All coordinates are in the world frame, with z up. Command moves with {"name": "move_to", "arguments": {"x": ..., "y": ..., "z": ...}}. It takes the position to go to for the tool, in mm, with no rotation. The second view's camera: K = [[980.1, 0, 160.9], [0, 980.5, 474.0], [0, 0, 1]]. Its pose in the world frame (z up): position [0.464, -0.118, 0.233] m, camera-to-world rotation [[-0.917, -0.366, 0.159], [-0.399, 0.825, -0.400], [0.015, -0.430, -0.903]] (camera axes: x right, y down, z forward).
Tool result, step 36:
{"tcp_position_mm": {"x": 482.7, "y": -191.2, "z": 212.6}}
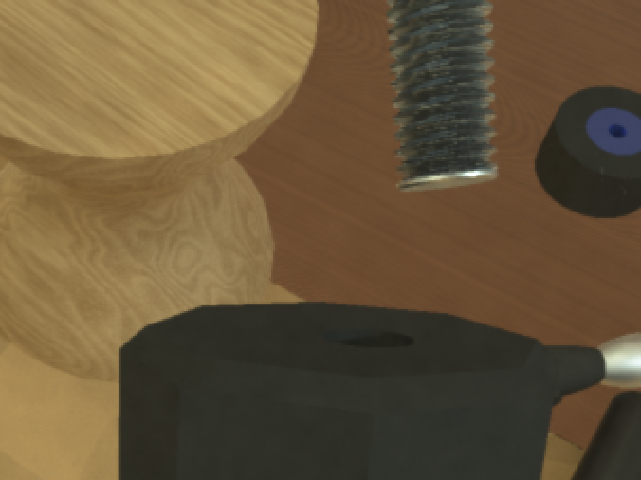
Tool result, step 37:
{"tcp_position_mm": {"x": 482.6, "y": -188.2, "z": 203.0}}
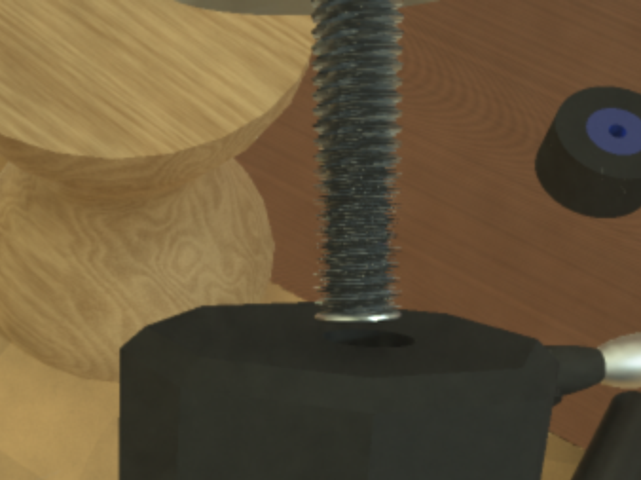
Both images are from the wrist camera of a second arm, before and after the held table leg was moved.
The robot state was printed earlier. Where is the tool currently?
{"x": 482.6, "y": -188.2, "z": 203.0}

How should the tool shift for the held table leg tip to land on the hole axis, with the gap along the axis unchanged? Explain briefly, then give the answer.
Now at {"x": 482.6, "y": -188.2, "z": 203.0}
Move by {"x": -0.4, "y": -4.5, "z": -4.0}
x: 482.6 - 0.4 = 482.2
y: -188.2 - 4.5 = -192.7
z: 203.0 - 4.0 = 199.0
=> {"name": "move_to", "arguments": {"x": 482.2, "y": -192.7, "z": 199.0}}

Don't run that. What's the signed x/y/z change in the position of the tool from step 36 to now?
{"x": -0.1, "y": 3.0, "z": -9.6}
